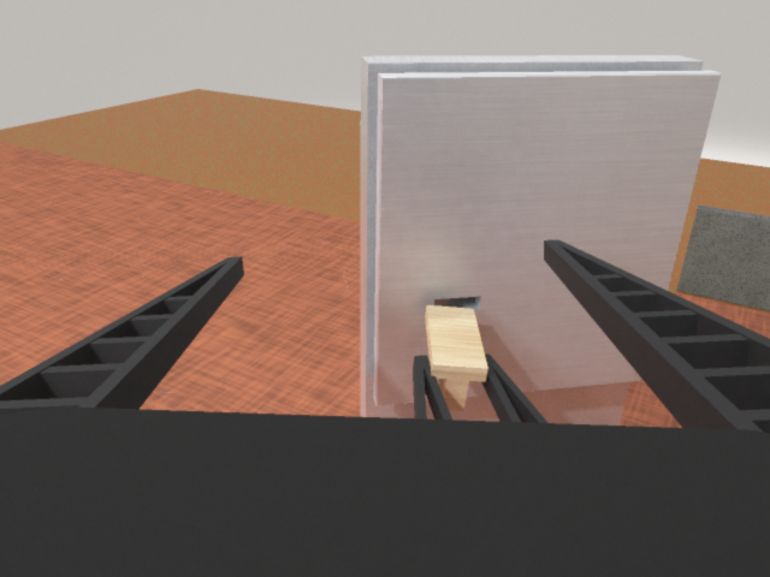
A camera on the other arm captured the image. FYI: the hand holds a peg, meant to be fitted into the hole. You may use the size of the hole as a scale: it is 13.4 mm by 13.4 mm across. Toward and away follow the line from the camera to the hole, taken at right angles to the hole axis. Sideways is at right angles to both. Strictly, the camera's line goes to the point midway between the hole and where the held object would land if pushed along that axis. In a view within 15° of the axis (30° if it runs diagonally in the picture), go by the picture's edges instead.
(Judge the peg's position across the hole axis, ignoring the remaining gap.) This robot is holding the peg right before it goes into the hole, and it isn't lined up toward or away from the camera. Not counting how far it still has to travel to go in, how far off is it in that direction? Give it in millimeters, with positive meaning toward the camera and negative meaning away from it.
+2.1 mm
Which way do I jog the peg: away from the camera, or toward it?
away
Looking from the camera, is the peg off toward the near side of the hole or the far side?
Near side
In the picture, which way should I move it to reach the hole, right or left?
right
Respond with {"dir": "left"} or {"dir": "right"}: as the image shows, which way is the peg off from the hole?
{"dir": "left"}
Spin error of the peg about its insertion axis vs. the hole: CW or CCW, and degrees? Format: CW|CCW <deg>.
CW 4.0
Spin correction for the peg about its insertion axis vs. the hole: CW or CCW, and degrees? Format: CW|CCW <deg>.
CCW 4.0
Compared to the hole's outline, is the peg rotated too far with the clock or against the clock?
with
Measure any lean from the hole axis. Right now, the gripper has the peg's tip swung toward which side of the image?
Right
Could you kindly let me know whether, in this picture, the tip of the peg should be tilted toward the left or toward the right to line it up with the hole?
The tip should be tilted toward the left.
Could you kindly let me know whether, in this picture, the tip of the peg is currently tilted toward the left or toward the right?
The tip is tilted toward the right.
